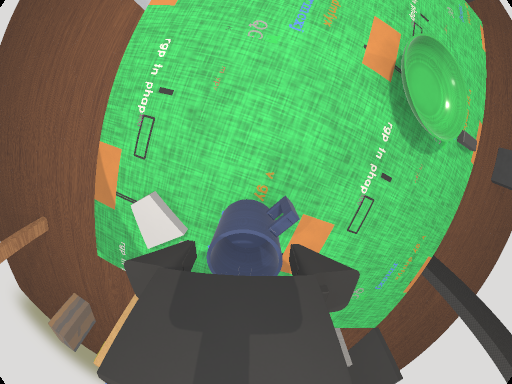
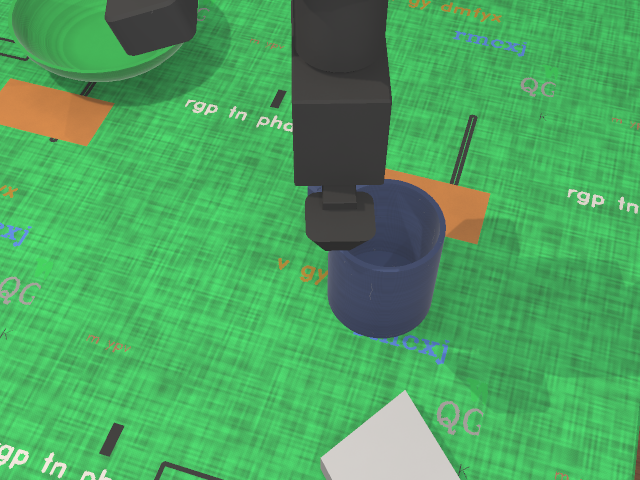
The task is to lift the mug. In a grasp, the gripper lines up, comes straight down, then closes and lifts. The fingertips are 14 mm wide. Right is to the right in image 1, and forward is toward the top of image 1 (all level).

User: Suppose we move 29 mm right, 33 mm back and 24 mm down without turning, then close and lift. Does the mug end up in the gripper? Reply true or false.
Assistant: false

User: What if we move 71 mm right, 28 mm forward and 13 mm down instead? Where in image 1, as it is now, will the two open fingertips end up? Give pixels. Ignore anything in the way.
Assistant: [293, 207] and [373, 208]

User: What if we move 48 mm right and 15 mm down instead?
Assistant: [261, 240] and [343, 239]

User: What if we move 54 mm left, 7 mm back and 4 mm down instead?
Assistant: [140, 247] and [217, 256]

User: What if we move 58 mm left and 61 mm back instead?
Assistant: [150, 295] and [217, 305]
